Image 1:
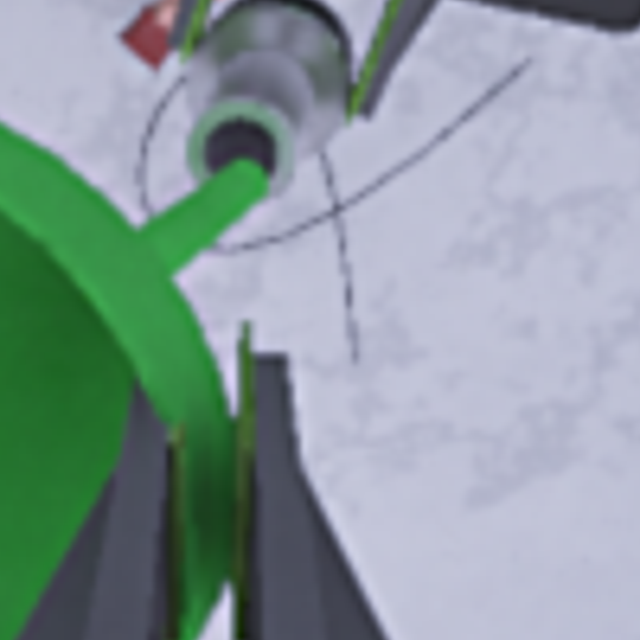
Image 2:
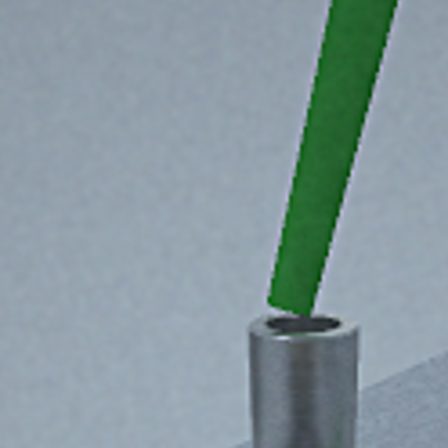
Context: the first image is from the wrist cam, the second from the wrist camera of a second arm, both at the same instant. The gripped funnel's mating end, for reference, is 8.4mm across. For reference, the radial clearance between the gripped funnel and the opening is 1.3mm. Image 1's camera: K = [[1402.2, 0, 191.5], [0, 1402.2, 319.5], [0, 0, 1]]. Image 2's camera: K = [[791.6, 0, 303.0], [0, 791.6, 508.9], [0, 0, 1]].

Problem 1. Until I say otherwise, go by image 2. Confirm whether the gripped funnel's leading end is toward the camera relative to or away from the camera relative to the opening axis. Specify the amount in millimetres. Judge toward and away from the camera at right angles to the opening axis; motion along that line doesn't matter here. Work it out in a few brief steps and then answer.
Image 2: leading end at (289, 309), opening at (303, 323)
Image 1: leading end at (245, 183), opening at (240, 154)
Let g be the gap along the axis, d the offset away from image 2's camera, and s the offset to the right in image 2
s ≈ -2.0 mm
In image 2 it looks 2.1 mm out along the axis: 0.97 g + 0.23 d = 2.1
In image 1 it looks 3.4 mm out along the axis: 0.3 g + 0.95 d + 0.04 s = 3.4
Solving: g = 1.4 mm, d = 3.2 mm
So: away, 3.2 mm
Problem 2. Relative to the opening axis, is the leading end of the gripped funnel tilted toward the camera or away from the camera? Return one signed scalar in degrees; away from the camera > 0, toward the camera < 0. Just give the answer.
-4
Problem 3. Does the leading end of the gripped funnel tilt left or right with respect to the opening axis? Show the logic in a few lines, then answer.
Leading end at (289, 309)
30 mm back along its center line: (344, 82)
If it were straight, that would be at (287, 72)
The difference has a component of 57.8 px right
At about 7.73 px/mm, that's 57.8 / 7.73 = 7.5 mm
Its rear end leans asin(7.5 / 30) = 14° that way, so its leading end points left
So: left
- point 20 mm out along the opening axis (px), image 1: (222, 200)
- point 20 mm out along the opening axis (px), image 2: (303, 170)
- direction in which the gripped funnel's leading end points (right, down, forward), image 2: [-0.25, 0.90, 0.36]
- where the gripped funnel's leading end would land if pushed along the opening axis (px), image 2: (289, 318)
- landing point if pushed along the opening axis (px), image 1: (247, 180)
